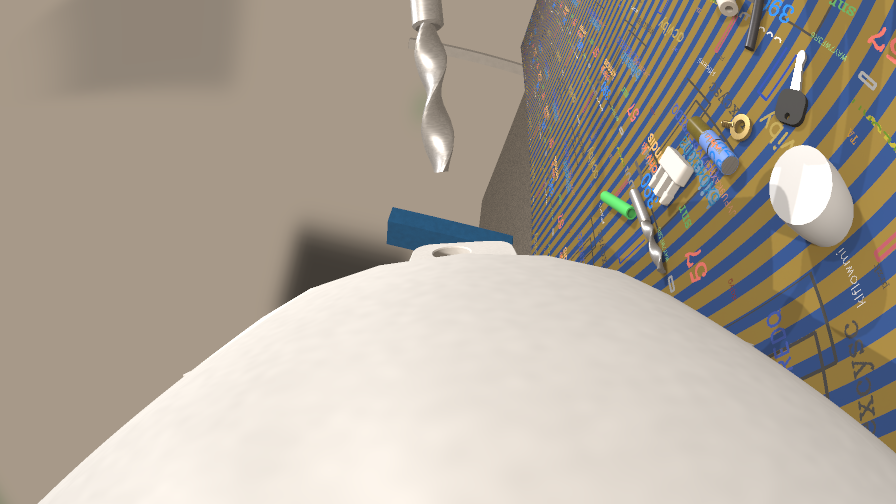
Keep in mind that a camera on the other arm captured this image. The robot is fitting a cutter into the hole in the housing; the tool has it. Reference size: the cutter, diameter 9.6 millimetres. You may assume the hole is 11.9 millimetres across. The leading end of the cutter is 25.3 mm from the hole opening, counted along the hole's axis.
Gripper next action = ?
Tilt the cutter's back end 3° towards the camera, pivoting on its leading end. Shift the cutter 1.5 mm right. Then slide it straight in.
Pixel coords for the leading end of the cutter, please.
(441, 171)
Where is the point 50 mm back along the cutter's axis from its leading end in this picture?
(427, 16)
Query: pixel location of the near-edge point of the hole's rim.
(452, 258)
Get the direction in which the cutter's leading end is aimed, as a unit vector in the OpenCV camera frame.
[0.09, 0.96, 0.26]
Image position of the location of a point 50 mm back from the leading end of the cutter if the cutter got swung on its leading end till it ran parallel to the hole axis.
(429, 13)
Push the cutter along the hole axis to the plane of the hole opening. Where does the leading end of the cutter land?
(447, 253)
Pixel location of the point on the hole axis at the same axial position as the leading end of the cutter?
(446, 171)
